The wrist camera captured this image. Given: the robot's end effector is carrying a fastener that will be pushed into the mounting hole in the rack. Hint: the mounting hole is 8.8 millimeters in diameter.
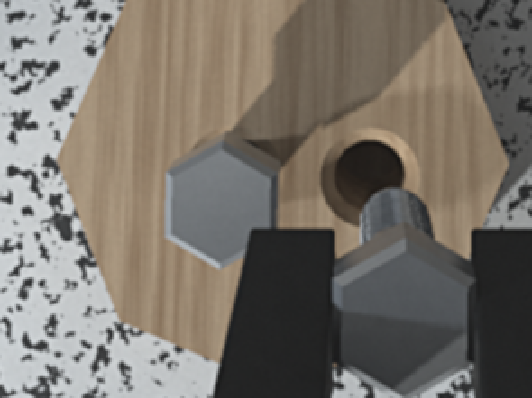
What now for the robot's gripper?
Shift the fastener 0.003 m left and 0.002 m toward the top of the picture. Then push it straight in.
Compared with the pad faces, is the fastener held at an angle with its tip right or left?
Left
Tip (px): [395, 222]
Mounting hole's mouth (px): [369, 178]
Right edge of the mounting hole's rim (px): [405, 178]
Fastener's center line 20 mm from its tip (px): [399, 273]
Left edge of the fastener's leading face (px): [361, 222]
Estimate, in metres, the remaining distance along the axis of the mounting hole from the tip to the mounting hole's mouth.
Hard to tell when looking along the axis: about 0.001 to 0.020 m. A look from the side would help.
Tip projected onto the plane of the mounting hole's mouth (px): [392, 190]
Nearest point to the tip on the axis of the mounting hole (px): [370, 208]
